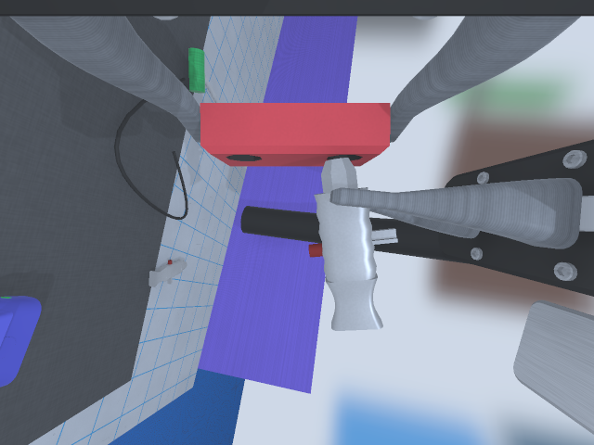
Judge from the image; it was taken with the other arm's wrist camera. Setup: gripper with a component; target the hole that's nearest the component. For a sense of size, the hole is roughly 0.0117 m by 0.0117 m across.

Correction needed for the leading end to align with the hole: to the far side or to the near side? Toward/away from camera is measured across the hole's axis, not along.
far side
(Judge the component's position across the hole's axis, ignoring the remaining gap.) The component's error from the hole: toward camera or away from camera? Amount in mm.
Toward camera, 7 mm.
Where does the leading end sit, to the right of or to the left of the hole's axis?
left
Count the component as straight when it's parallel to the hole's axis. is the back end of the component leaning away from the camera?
yes
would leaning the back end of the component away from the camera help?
no
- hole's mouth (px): x=344, y=158
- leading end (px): x=336, y=159
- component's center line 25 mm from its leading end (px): x=345, y=232
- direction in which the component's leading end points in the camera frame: [-0.14, -0.99, -0.10]
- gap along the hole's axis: 2 mm
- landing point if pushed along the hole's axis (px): x=336, y=154
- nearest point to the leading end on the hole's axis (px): x=344, y=163
